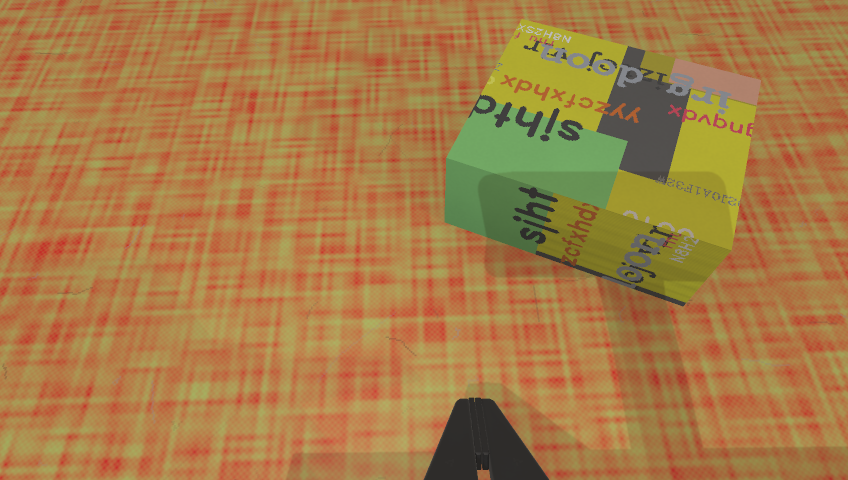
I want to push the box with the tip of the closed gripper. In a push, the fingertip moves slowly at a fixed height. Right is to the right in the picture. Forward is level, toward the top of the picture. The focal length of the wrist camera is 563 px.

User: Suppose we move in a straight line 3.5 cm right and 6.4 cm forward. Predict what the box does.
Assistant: It slides along with almost no turn.
